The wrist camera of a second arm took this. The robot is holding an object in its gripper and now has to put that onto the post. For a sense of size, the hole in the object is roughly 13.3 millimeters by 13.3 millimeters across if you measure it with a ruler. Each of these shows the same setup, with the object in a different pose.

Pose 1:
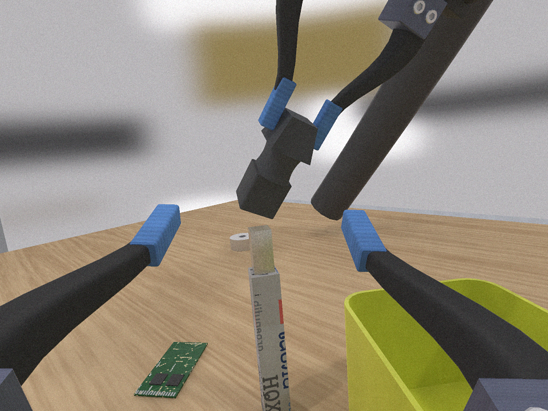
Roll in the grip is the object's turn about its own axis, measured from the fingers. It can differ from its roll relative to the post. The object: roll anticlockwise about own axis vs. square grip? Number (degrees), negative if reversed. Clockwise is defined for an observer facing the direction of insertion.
0

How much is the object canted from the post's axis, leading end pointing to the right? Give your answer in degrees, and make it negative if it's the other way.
-30

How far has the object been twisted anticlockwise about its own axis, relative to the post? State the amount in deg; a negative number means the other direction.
5

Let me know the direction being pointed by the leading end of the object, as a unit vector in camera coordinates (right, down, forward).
[-0.45, 0.80, 0.39]

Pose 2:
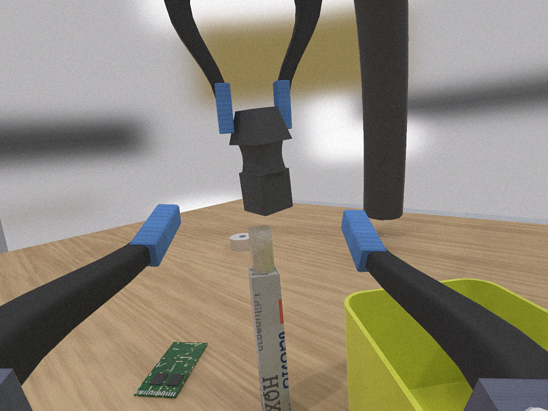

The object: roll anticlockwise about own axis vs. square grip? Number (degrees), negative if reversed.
27

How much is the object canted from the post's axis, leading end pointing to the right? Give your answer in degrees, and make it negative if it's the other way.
2

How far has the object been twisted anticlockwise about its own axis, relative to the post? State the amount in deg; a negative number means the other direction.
27

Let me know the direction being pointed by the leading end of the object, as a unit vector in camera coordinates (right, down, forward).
[0.12, 0.96, 0.27]

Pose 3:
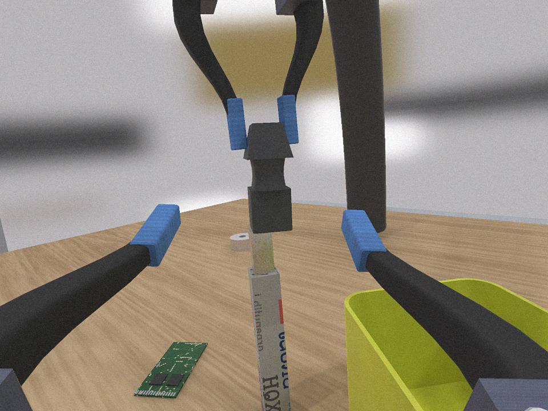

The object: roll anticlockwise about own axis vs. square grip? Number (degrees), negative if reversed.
-8

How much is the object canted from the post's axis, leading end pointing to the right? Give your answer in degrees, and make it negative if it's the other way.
-2

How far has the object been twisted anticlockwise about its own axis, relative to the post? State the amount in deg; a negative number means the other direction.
-2

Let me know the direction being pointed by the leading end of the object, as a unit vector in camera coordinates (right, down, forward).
[0.05, 0.98, 0.18]

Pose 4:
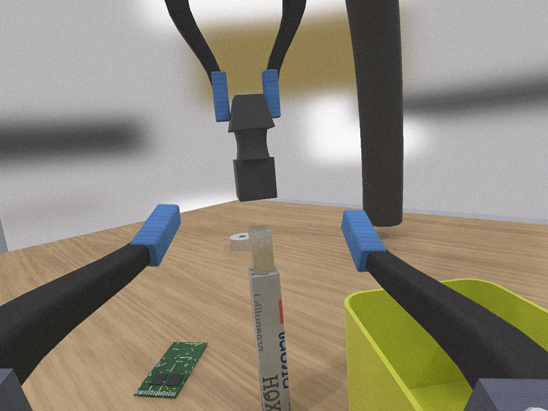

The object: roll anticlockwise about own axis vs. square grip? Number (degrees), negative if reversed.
0

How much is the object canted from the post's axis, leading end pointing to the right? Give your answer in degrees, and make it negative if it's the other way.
0

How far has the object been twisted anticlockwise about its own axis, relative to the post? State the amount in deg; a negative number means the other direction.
0

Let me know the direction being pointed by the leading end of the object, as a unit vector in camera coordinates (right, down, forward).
[0.08, 0.98, 0.18]

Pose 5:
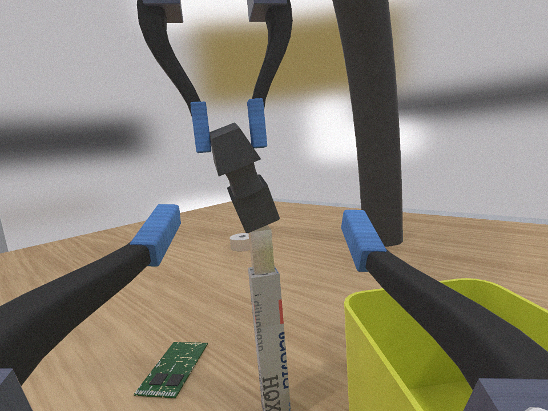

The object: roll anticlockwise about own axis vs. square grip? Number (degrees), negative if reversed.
2

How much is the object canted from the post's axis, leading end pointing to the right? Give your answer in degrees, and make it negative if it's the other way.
15

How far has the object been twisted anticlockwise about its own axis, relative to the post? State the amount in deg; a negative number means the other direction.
0

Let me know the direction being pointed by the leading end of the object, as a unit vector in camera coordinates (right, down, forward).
[0.31, 0.84, 0.44]

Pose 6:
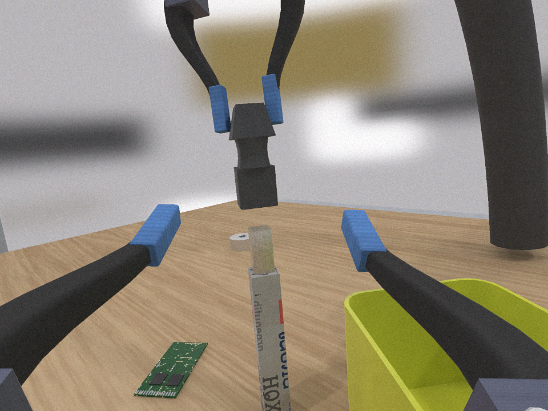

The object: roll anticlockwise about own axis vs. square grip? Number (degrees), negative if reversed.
25

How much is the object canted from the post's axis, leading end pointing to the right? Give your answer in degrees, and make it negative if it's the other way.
0

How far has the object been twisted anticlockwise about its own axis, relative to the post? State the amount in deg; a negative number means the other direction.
0

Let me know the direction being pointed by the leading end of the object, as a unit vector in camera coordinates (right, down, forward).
[0.08, 0.98, 0.18]

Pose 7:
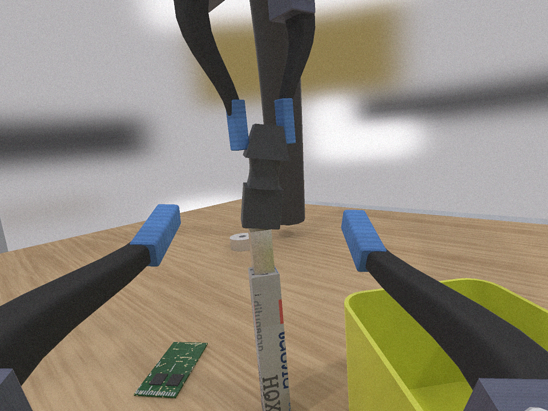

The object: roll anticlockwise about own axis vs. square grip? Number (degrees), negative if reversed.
-29

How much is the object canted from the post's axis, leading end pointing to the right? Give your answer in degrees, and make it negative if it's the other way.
-9

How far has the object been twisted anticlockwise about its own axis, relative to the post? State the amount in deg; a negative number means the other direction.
-3

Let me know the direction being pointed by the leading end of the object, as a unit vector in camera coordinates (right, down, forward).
[-0.08, 0.98, 0.20]
